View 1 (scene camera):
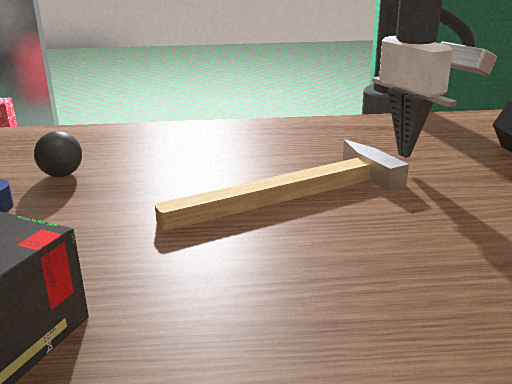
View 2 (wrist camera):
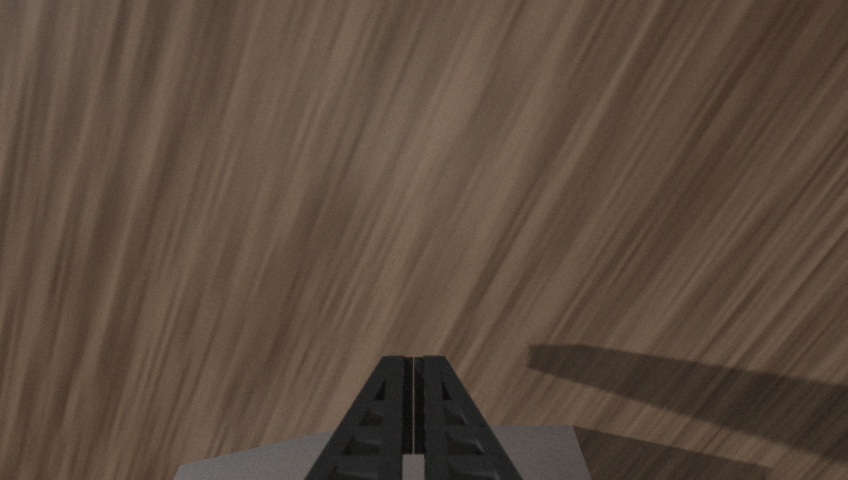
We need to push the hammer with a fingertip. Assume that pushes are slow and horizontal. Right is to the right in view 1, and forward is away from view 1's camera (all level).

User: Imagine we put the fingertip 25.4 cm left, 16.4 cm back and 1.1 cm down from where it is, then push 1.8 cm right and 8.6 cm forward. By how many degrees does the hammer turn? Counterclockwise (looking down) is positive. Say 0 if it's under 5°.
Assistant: -17
